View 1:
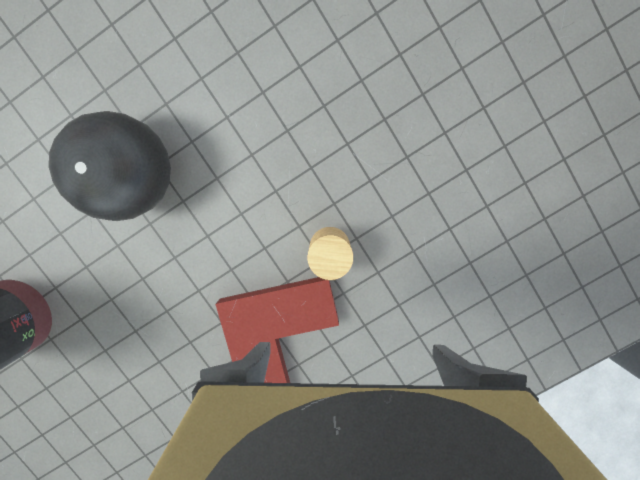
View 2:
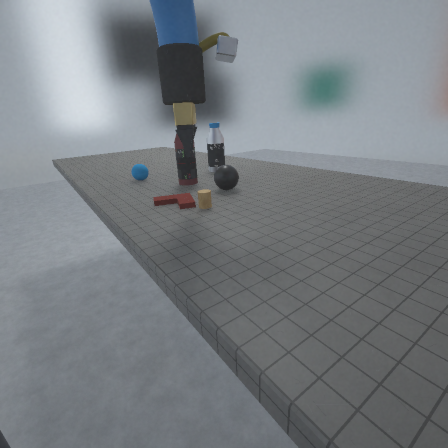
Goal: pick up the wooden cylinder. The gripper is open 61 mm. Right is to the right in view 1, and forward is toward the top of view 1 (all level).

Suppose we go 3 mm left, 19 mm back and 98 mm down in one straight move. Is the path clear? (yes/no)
no
